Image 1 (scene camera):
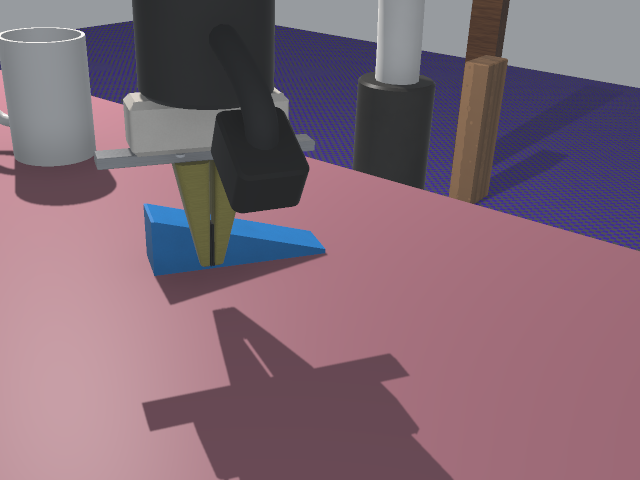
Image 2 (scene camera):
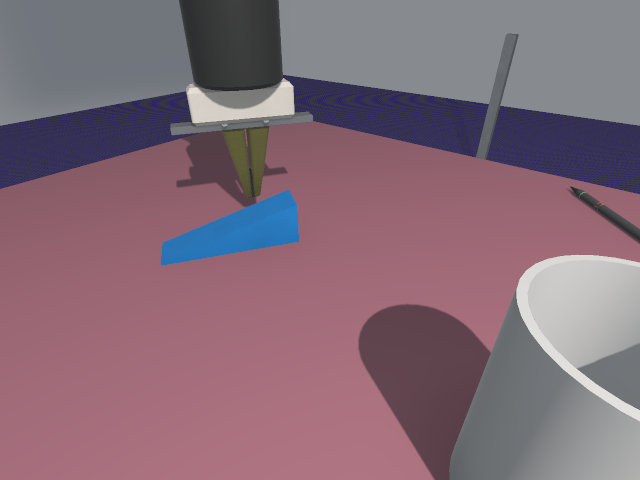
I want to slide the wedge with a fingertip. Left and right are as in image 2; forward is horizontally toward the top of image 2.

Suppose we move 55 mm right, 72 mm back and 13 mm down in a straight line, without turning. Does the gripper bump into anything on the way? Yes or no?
Yes
